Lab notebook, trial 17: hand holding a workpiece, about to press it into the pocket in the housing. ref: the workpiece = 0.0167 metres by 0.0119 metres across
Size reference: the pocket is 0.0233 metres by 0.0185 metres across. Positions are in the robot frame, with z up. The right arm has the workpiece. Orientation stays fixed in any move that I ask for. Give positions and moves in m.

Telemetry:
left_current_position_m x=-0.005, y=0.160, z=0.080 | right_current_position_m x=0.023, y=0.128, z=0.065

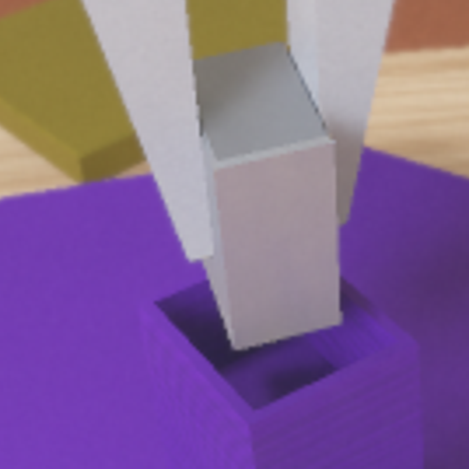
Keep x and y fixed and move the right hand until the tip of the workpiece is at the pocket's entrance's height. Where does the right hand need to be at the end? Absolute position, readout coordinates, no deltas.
x=0.023, y=0.128, z=0.060
